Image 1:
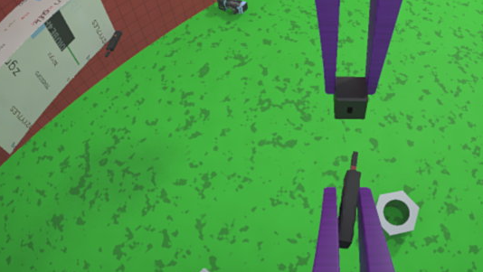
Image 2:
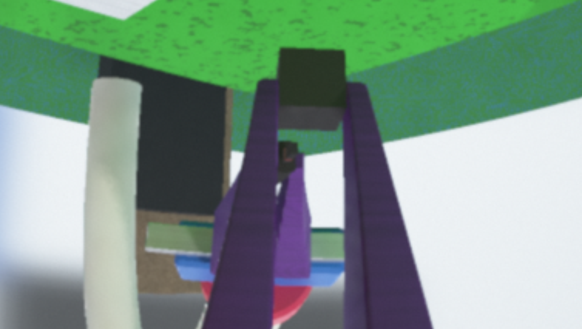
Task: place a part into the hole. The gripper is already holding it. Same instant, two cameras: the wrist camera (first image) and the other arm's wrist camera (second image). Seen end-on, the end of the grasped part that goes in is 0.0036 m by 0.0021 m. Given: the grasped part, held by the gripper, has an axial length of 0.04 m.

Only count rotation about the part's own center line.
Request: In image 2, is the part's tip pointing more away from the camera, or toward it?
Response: Toward

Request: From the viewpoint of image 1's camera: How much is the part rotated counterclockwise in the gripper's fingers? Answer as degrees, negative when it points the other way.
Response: -5

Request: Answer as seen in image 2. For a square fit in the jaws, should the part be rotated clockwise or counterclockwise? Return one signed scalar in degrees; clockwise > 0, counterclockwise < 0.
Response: +5

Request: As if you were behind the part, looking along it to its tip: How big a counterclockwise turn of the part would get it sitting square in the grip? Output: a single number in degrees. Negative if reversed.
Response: +5
